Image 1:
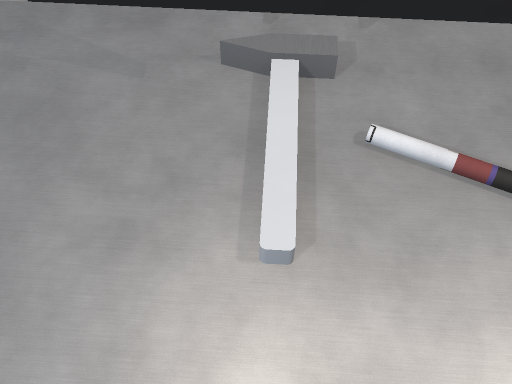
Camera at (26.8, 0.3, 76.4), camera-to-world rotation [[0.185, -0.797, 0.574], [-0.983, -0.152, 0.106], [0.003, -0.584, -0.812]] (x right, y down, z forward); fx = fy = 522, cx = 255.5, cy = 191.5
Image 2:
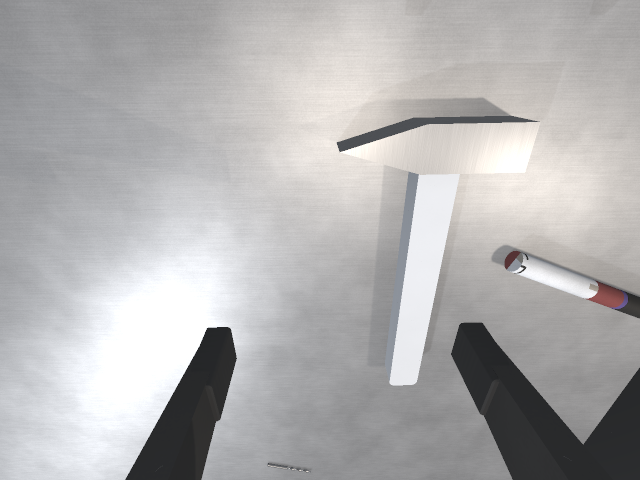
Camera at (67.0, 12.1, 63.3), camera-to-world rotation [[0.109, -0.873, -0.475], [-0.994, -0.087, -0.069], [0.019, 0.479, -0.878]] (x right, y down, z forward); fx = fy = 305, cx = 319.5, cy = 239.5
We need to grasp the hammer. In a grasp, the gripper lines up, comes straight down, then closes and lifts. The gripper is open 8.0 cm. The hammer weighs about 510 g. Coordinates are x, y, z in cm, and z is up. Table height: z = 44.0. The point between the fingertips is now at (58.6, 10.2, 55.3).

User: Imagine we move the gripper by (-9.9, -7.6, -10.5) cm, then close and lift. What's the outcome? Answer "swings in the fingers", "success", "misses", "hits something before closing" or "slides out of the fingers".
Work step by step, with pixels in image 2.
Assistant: Open fingertips: (357, 335) and (452, 333)
Their height above the table: 0.8 cm
Way in: clear.
The fingers overlap it by 1.2 cm from their tips.
Width at the pads: 2.3 cm
Once gripped, the pads press on it head-on.
Weight: about 510 g
Center of mass: (441, 164), 14.4 cm horizontally from the middle of where it's gripped
That's more twist than the pads can resist.
Answer: swings in the fingers

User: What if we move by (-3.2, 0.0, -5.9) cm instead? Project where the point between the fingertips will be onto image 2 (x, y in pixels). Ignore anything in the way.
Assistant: (327, 303)

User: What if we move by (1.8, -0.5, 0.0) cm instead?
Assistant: (368, 302)

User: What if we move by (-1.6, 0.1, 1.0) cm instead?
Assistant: (338, 394)

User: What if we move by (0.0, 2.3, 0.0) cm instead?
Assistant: (281, 337)

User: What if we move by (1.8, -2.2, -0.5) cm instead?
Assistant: (410, 298)

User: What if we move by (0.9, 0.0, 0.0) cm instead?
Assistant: (348, 323)

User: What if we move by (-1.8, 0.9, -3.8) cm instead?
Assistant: (314, 307)

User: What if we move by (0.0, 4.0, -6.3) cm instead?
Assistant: (259, 245)
